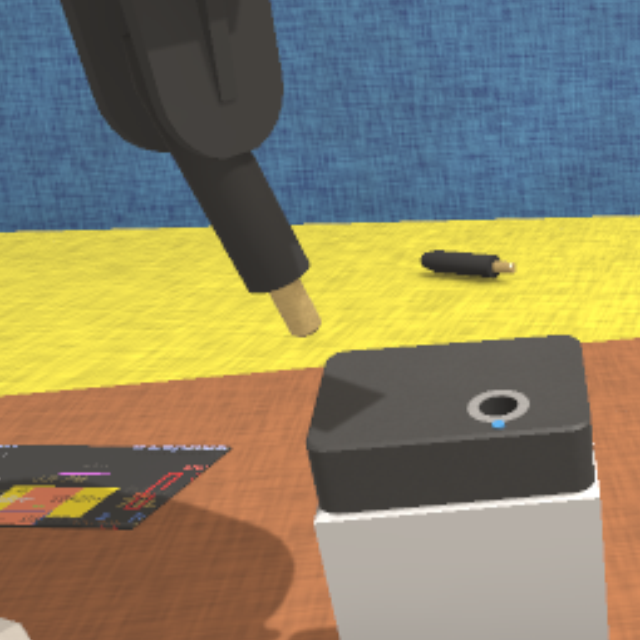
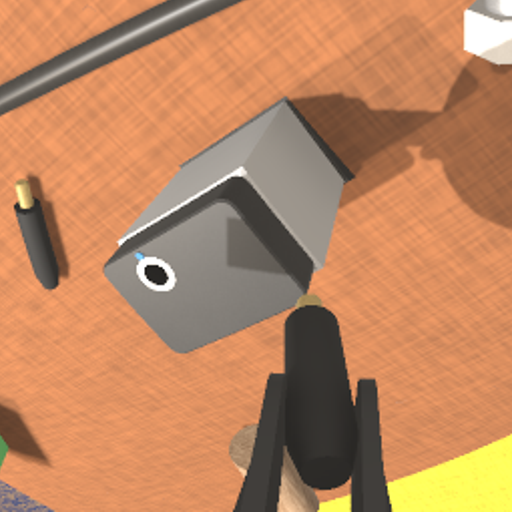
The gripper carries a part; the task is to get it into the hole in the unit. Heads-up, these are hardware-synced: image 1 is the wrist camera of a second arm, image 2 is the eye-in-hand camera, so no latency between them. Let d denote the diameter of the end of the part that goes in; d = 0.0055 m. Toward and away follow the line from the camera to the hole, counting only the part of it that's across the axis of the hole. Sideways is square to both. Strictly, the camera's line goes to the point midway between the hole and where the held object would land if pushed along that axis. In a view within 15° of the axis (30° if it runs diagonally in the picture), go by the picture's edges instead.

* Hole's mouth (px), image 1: (498, 405)
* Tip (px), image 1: (308, 330)
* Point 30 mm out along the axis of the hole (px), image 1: (478, 230)
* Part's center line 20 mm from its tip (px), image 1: (252, 228)
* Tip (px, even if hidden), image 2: (309, 303)
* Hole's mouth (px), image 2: (156, 274)
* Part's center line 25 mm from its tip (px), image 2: (315, 366)
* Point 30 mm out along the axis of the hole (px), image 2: (101, 354)
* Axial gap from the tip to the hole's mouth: 5 mm
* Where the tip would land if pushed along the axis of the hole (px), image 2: (312, 288)
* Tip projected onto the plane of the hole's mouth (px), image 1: (314, 358)
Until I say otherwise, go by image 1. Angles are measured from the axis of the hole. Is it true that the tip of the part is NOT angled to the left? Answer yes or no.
yes
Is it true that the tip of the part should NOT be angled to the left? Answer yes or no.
no
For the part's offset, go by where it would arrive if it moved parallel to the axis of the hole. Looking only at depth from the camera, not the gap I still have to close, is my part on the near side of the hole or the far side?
It's on the far side.
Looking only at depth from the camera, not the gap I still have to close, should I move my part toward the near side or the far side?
Toward the near side.
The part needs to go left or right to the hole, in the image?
Right
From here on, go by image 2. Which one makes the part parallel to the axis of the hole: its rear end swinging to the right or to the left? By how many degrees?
6° left
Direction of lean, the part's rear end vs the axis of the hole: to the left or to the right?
Right
